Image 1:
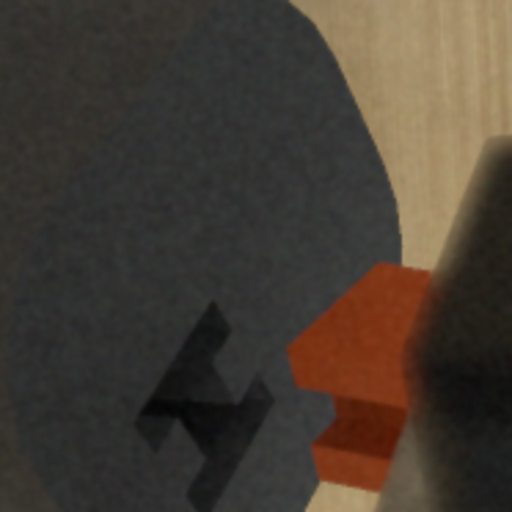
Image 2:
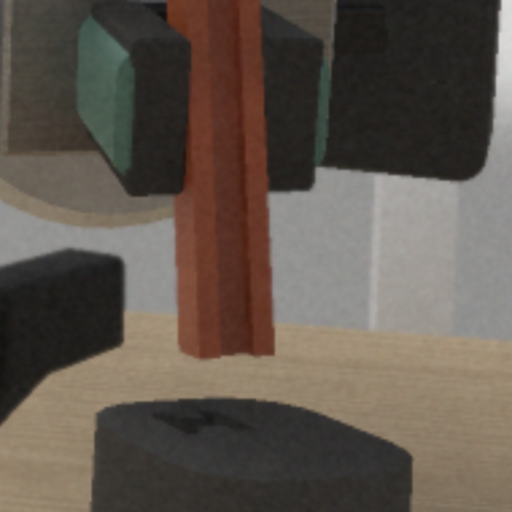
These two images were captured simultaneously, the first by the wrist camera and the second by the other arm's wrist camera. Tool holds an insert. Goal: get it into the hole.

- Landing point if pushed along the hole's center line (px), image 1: (221, 361)
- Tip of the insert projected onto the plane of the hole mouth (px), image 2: (222, 426)
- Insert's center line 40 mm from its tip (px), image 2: (213, 47)
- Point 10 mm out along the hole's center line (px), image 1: (348, 421)
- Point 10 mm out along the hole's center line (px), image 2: (205, 344)
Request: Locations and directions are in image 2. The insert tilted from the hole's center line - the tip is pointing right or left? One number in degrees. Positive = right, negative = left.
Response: 5
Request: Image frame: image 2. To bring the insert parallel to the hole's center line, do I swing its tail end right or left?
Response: Right
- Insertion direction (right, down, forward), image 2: [-0.06, 1.00, -0.07]
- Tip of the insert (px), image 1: (349, 369)
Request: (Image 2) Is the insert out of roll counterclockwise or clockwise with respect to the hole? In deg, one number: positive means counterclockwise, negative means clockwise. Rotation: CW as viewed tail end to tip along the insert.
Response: -15
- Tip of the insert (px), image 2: (226, 353)
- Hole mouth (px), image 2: (201, 421)
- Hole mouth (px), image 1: (209, 411)
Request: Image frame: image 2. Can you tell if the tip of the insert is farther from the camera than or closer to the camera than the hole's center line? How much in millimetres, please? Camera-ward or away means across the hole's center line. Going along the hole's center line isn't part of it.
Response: Closer, 1.8 mm
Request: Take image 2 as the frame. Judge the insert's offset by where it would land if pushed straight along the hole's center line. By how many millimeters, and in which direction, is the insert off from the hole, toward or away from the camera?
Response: 1.8 mm toward the camera
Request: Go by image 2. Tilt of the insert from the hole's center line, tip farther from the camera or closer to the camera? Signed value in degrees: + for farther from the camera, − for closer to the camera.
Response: -4
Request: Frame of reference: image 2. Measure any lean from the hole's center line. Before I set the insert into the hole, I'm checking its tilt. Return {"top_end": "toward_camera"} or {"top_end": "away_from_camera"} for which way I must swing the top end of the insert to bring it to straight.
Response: {"top_end": "toward_camera"}
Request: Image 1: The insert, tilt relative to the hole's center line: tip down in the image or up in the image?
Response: Up
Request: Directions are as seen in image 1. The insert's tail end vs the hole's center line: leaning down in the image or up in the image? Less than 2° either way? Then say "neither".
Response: Down
